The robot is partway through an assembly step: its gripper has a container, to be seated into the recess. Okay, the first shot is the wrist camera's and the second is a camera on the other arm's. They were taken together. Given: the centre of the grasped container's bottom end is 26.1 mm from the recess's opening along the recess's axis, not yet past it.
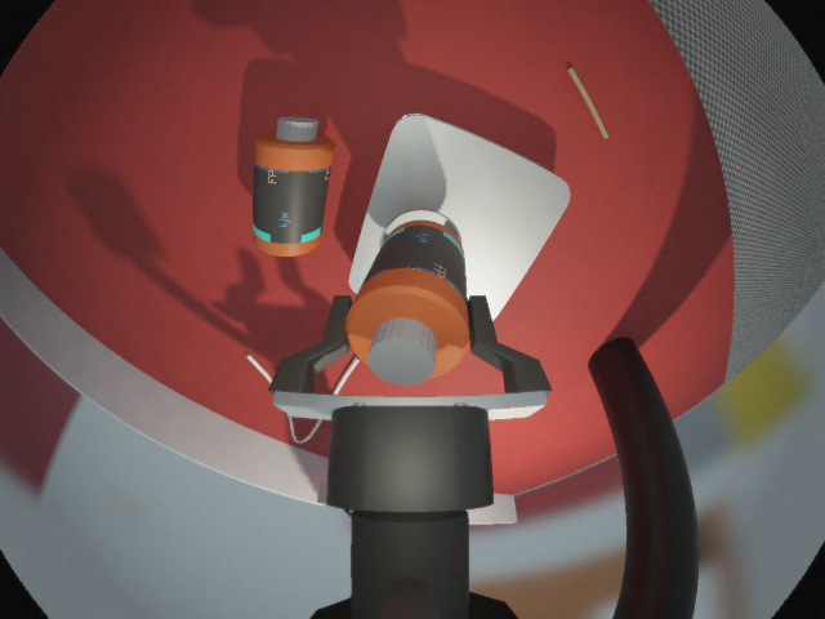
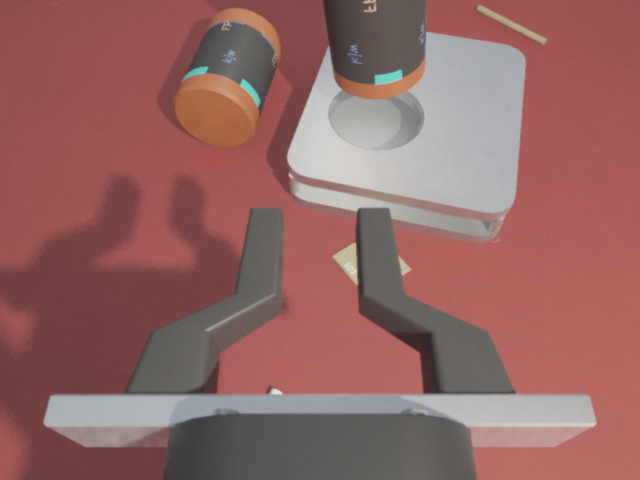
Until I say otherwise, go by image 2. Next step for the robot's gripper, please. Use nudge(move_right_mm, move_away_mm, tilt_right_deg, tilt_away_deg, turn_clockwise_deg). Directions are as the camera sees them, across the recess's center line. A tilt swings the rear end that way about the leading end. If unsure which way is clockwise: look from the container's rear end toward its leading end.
nudge(1.2, -6.5, 8, -3, 0)
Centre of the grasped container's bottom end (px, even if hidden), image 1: (422, 258)
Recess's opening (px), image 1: (420, 247)
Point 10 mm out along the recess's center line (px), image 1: (421, 254)
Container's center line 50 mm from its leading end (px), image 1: (413, 304)
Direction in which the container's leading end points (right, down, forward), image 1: [0.13, -0.60, 0.79]
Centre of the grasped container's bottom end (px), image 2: (378, 71)
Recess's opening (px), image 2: (376, 114)
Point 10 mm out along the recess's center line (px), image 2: (377, 101)
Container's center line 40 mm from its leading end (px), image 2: (374, 5)
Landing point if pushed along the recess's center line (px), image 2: (375, 106)
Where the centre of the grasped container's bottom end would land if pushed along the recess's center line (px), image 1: (421, 238)

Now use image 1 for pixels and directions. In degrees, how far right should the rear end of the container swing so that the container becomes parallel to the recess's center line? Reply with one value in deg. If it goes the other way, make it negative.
7

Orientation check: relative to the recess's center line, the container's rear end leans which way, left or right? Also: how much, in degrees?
Left, 7°
